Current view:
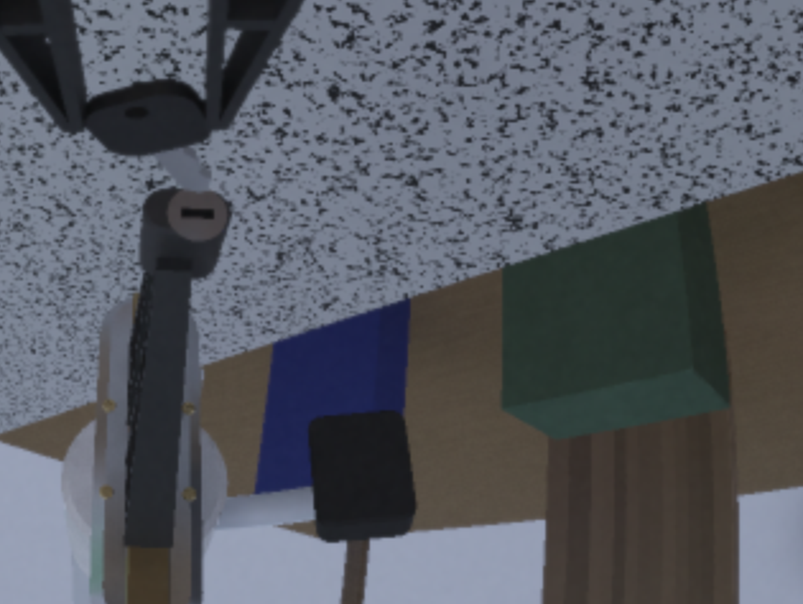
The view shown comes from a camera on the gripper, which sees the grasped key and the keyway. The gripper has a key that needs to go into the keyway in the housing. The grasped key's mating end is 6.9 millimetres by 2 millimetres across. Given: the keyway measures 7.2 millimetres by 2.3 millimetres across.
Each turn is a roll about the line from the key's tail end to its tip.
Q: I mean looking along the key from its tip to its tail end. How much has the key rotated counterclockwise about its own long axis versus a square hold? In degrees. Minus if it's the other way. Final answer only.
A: -4
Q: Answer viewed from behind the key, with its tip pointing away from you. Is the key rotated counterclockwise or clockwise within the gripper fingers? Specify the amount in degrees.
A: 4° counterclockwise
